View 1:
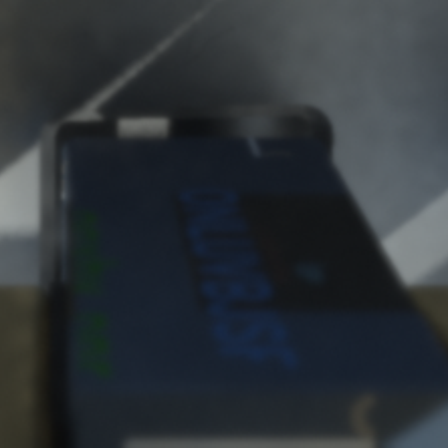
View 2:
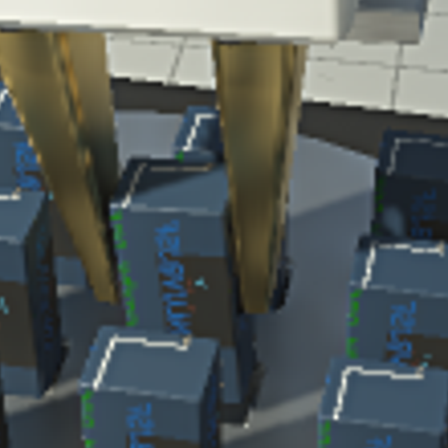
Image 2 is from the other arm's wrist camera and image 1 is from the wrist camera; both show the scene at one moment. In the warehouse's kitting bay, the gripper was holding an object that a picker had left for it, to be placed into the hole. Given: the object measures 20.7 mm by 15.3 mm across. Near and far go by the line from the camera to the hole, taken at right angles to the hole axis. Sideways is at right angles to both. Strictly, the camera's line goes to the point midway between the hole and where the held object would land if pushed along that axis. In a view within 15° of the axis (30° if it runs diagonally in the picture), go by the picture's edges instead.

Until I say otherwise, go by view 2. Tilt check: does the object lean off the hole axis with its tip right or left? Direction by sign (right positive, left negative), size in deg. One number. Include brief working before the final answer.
Tip at (198, 374)
30 mm back along its center line: (184, 252)
If it were straight, that would be at (195, 253)
The difference has a component of 11.6 px left
At about 5.51 px/mm, that's 11.6 / 5.51 = 2.1 mm
Its back end leans asin(2.1 / 30) = 4° that way, so its tip points right
Final answer: 4
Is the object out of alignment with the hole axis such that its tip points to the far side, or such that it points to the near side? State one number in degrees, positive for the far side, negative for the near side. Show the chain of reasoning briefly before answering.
If it were straight, the object would be seen about 47° from end-on
It's seen about 48° from end-on
Its back end leans 48 - 47 = 1° to the far side, so its tip points to the near side
Final answer: -1
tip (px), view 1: (192, 228)
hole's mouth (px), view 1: (186, 217)
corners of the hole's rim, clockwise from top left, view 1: (55, 125), (317, 120), (313, 306), (55, 313)
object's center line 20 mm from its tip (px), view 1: (218, 328)
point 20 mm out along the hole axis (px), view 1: (231, 312)
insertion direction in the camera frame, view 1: [-0.07, -0.14, 0.99]
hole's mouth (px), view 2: (198, 386)
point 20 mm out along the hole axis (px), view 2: (196, 308)
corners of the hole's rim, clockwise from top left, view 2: (154, 352), (260, 366), (244, 421), (135, 406)
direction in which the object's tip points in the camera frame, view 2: [0.02, 0.74, 0.68]
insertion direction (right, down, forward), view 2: [-0.05, 0.73, 0.68]
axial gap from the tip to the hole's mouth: 3.1 mm
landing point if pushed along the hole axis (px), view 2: (199, 385)
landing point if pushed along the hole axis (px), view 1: (186, 215)
